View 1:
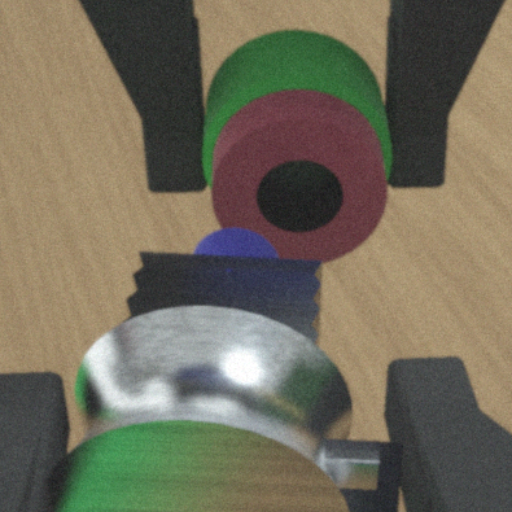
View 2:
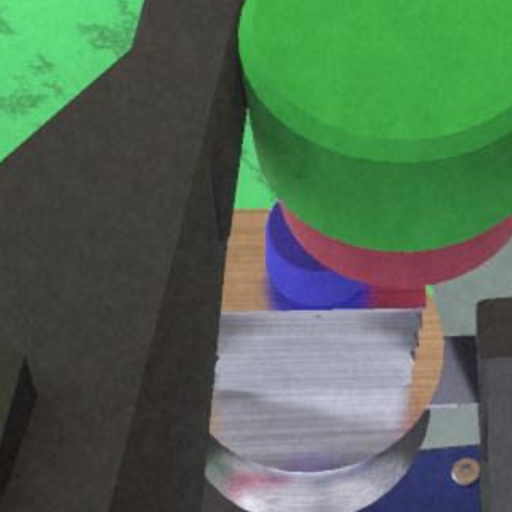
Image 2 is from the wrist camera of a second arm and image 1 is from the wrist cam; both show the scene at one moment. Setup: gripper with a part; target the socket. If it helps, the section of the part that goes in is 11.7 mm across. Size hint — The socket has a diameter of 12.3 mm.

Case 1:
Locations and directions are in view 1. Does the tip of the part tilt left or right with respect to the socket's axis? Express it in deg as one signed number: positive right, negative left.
+5
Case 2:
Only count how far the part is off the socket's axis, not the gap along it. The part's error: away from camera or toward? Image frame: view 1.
Away from the camera.
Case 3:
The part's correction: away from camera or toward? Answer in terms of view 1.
Toward the camera.
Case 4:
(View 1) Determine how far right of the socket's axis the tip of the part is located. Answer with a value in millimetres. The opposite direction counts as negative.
-9
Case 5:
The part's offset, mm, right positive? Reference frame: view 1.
-9 mm
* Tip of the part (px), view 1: [236, 261]
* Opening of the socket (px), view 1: [299, 197]
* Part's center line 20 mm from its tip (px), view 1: [221, 365]
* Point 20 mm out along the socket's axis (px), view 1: [305, 287]
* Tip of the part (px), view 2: [321, 225]
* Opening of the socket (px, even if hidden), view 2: [405, 175]
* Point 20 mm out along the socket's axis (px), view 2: [406, 276]
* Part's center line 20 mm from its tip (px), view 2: [316, 314]
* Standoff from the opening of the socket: 12 mm
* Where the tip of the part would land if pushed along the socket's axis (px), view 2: [315, 161]
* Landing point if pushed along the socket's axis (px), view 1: [237, 209]
